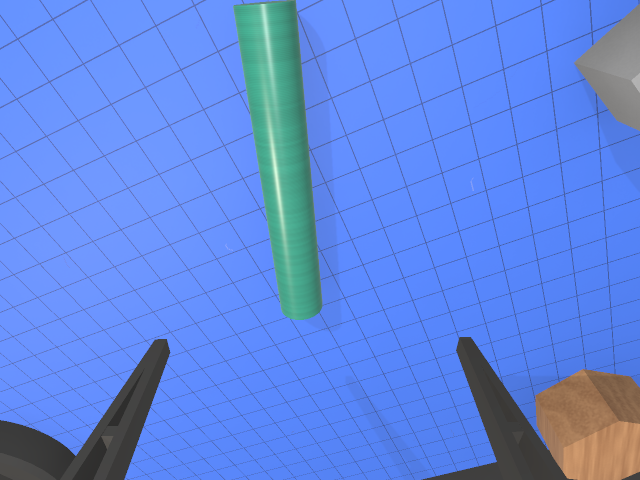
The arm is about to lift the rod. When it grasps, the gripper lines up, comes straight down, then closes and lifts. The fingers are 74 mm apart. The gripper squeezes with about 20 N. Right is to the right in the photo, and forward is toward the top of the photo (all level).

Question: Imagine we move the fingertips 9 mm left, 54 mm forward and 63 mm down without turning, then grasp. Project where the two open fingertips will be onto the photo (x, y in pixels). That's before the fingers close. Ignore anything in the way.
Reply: (164, 74) and (398, 74)

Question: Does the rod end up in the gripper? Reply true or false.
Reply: true
